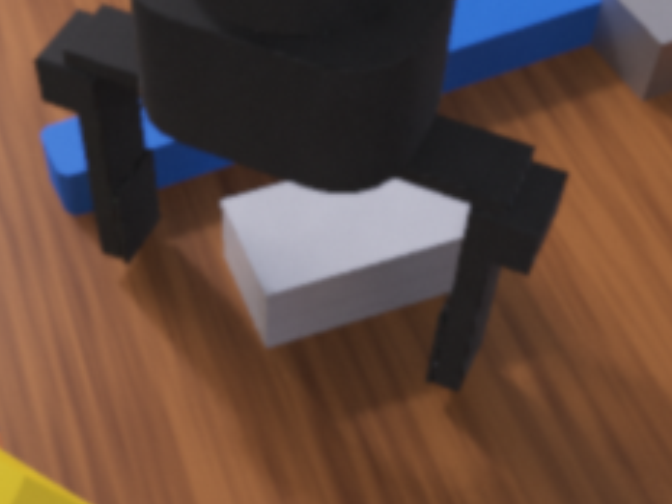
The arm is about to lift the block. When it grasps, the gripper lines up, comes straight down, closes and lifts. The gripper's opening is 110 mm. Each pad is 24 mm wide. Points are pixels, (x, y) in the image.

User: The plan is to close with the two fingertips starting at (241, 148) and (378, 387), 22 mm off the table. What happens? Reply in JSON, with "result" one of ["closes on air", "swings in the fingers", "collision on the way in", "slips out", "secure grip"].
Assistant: {"result": "secure grip"}
